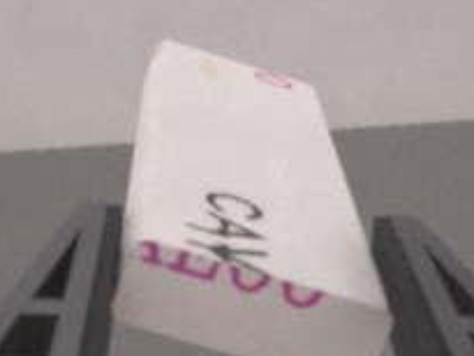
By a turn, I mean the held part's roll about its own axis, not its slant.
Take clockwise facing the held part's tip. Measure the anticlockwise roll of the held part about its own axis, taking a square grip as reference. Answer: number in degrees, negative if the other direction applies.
16
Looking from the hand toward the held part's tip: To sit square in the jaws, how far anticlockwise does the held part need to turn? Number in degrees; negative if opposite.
16
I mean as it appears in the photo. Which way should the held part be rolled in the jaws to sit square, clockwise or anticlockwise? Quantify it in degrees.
Anticlockwise, 16°
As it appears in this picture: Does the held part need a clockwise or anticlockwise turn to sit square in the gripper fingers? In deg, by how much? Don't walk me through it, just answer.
Anticlockwise, 16°
